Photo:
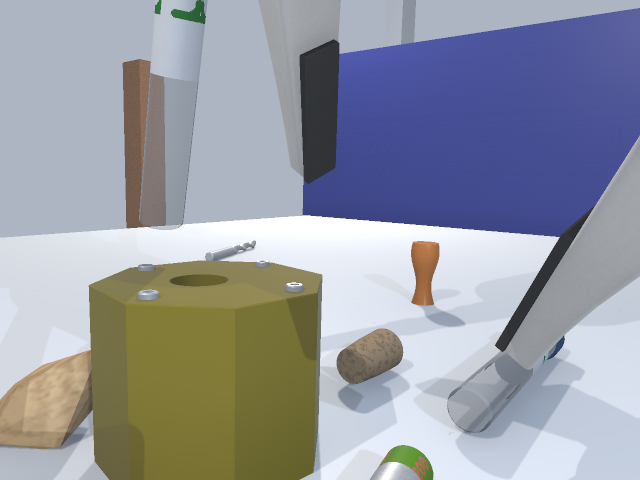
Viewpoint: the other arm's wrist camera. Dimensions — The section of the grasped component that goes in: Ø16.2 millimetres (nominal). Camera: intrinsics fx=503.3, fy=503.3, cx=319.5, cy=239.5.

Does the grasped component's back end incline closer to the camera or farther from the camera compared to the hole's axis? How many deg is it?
closer, 15°
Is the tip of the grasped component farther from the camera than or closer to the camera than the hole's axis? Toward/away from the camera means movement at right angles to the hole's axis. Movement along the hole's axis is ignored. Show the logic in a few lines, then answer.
Tip at x=161, y=222, hole at x=199, y=280
Gap along the axis ≈ 14.3 mm
Pushed straight in, it lands at x=161, y=259
Its miss has a component of 20.9 px farther from the camera
Scale that way ≈ 0.52 px/mm
Offset = 20.9 / 0.52 = 40.2 mm
Answer: farther
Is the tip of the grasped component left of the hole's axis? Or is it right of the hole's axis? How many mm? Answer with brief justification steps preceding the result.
Tip at x=161, y=222, hole at x=199, y=280
Gap along the axis ≈ 14.3 mm
Pushed straight in, it lands at x=161, y=259
Its miss has a component of 37.0 px left
Scale that way ≈ 2.95 px/mm
Offset = 37.0 / 2.95 = 12.5 mm
Answer: left, 12.5 mm
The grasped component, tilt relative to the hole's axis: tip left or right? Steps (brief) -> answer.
Tip at x=161, y=222
50 mm back along its center line: x=173, y=89
If it were straight, that would be at x=159, y=88
The difference has a component of 15.0 px right
At about 2.91 px/mm, that's 15.0 / 2.91 = 5.2 mm
Its back end leans asin(5.2 / 50) = 6° that way, so its tip points left
Answer: left
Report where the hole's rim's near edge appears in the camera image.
x=200, y=286
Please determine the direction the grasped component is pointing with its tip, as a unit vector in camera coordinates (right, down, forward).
[-0.20, 0.92, 0.35]
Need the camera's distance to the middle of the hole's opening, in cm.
16.4 cm
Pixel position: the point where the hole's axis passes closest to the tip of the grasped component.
x=199, y=235
